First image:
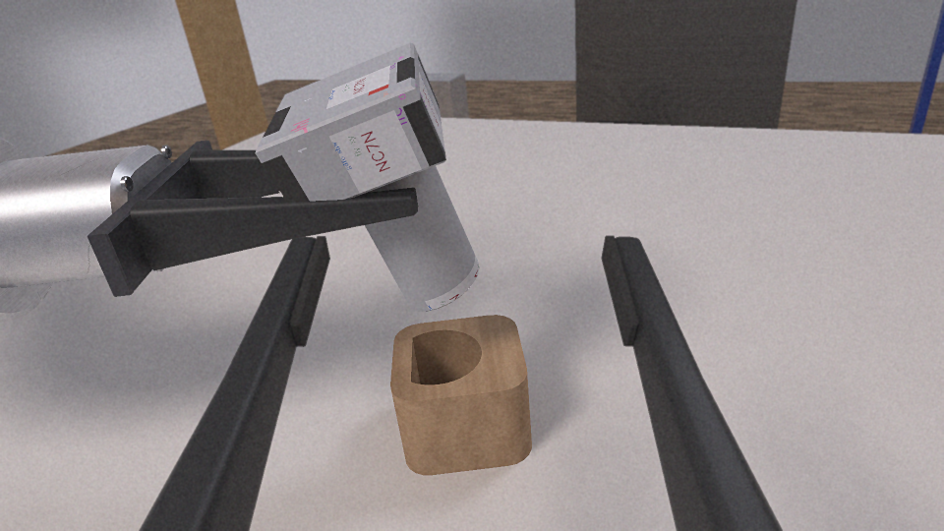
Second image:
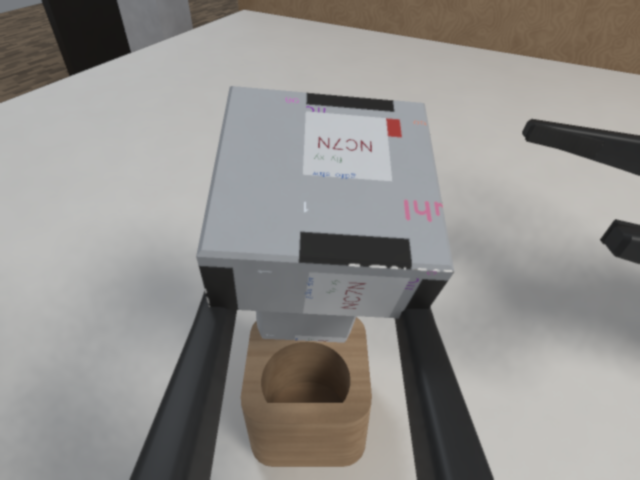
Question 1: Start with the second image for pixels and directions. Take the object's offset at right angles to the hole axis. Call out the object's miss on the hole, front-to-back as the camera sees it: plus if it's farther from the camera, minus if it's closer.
+4 mm
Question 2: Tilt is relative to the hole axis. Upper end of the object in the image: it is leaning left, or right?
right
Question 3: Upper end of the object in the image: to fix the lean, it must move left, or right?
left
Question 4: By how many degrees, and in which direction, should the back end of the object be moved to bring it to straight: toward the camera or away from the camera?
16°, away from the camera
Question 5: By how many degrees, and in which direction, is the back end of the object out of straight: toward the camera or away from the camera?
16°, toward the camera
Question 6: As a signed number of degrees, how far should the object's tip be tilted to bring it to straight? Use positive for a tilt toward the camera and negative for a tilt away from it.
+16°
